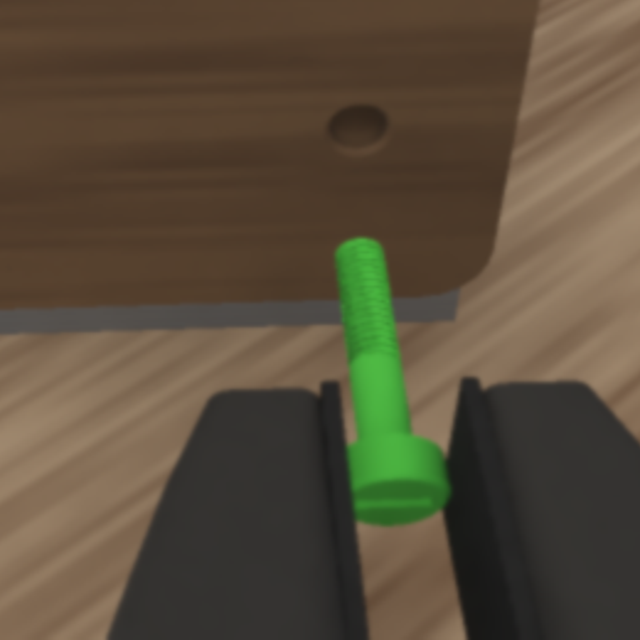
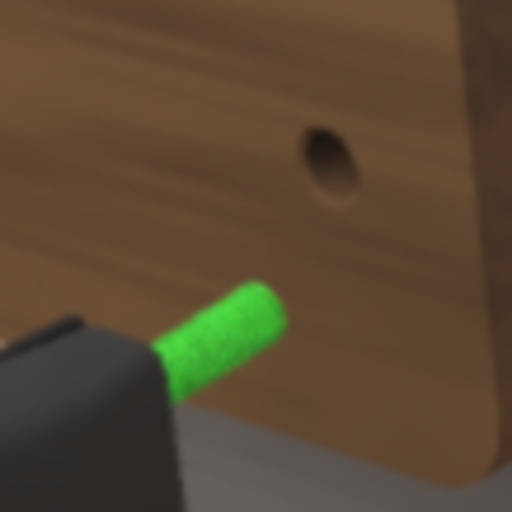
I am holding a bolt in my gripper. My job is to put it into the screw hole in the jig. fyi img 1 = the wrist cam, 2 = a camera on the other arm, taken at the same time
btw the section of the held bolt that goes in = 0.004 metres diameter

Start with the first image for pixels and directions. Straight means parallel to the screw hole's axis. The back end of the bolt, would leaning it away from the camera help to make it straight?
No
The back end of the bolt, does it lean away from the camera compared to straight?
Yes
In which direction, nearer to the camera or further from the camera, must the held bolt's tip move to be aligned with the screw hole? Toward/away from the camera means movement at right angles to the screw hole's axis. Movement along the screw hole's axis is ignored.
nearer
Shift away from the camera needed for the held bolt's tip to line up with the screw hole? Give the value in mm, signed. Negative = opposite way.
-7.3
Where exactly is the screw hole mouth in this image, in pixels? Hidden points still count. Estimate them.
[359, 130]
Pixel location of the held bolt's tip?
[358, 252]
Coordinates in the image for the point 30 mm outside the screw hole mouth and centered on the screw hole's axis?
[417, 469]
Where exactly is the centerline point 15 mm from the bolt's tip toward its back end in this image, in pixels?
[383, 425]
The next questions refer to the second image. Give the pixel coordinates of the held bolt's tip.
[264, 310]
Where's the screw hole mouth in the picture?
[327, 167]
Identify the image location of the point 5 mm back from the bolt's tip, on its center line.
[207, 346]
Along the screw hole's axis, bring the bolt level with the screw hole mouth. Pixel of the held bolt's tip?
[336, 273]
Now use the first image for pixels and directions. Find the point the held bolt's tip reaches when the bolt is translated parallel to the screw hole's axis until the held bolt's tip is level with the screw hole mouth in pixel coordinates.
[350, 196]
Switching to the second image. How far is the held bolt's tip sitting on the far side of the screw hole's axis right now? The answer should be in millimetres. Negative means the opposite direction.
4.0
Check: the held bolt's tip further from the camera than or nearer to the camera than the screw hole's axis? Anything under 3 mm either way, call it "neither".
further
